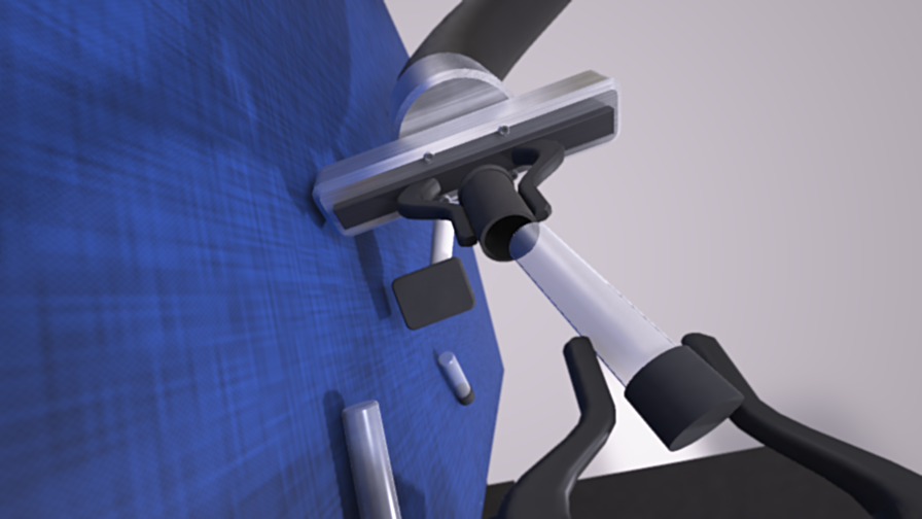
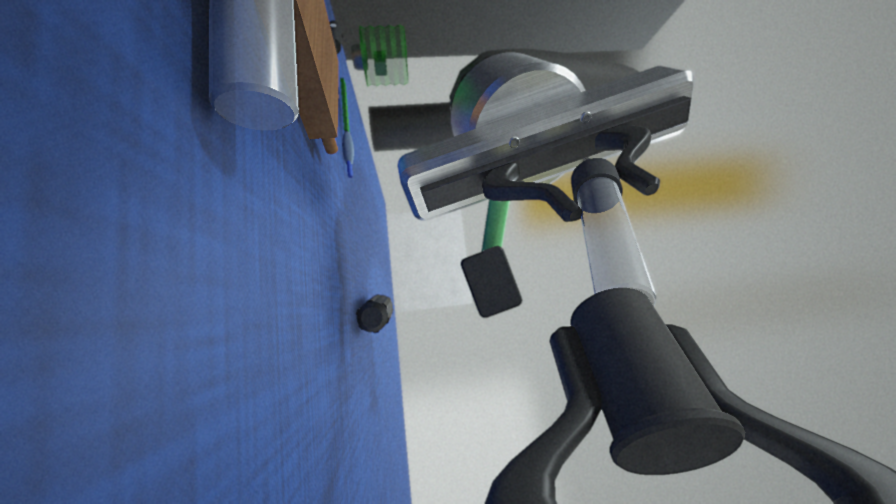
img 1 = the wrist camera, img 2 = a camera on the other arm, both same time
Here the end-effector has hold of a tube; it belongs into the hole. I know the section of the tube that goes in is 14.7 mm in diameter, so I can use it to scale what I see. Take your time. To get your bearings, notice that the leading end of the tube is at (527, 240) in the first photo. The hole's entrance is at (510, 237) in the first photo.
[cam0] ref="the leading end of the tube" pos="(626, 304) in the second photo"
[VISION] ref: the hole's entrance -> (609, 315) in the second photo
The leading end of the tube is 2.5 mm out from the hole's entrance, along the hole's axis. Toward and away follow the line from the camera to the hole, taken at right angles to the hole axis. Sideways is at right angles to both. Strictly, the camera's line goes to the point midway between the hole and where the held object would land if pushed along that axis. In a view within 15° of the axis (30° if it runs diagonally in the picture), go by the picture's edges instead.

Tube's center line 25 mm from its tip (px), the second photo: (610, 244)
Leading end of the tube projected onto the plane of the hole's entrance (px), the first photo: (524, 236)
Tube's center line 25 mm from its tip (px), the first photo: (573, 288)
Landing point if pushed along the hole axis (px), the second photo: (630, 311)
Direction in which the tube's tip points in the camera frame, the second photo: [-0.17, 0.66, -0.74]
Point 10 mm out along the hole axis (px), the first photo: (519, 255)

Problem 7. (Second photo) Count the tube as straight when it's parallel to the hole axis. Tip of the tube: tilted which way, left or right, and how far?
11° to the left

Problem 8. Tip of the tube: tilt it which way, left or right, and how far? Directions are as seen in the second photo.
11° to the right
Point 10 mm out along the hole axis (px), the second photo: (596, 289)

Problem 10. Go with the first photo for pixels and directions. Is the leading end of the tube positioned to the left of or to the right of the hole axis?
Right

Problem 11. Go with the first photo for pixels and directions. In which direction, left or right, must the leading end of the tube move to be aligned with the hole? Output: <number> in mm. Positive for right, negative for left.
-4.5

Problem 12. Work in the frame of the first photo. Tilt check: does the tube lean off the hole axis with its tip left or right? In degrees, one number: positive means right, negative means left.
-10
